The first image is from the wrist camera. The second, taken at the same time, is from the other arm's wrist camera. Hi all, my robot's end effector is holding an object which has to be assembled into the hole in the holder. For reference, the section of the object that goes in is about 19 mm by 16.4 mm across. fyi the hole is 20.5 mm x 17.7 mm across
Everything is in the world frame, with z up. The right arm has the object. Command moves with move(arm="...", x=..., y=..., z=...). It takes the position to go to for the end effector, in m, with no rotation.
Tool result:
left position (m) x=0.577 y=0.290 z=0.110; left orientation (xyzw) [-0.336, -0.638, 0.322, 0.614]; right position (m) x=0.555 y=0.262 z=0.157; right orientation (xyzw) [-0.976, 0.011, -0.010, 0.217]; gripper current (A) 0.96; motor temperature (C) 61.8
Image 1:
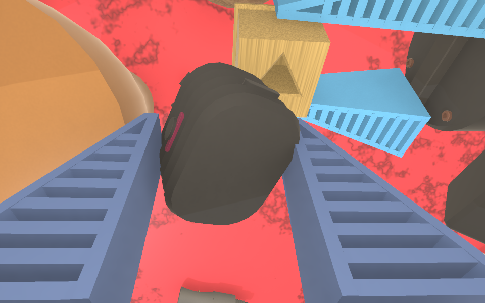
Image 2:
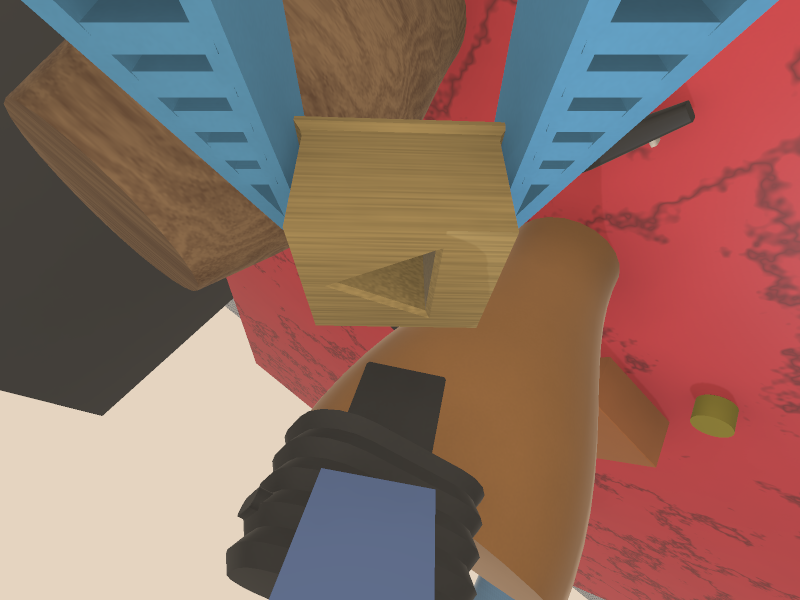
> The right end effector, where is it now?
x=0.555 y=0.262 z=0.157
